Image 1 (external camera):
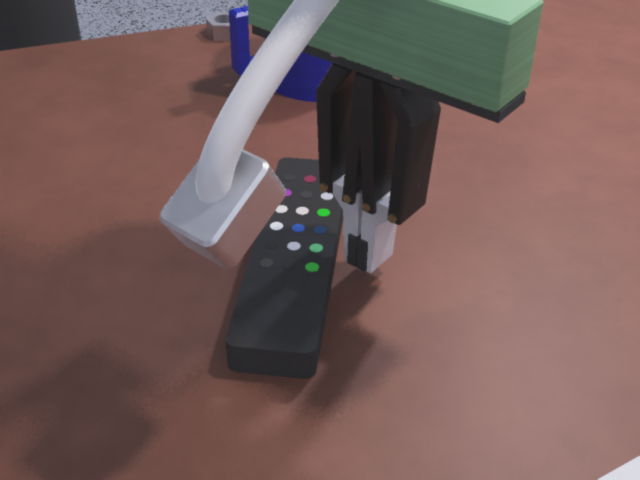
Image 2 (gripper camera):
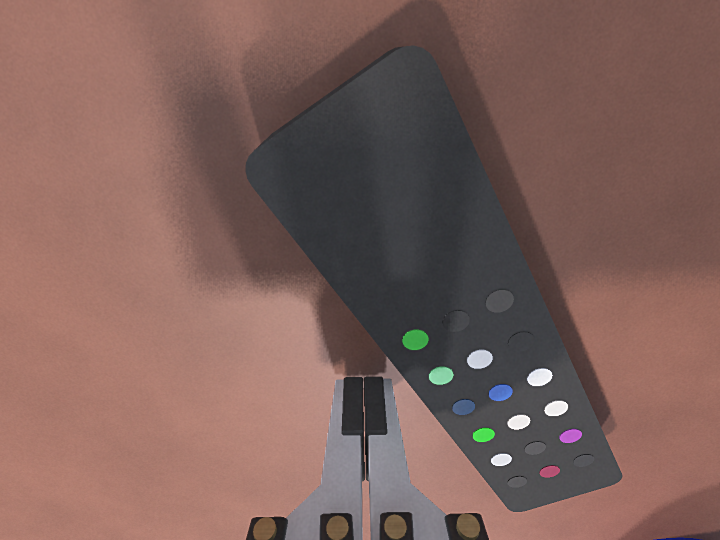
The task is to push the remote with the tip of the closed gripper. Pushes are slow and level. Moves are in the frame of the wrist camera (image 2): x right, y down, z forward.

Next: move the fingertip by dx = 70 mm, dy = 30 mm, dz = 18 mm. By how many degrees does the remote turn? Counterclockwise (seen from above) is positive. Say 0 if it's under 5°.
17
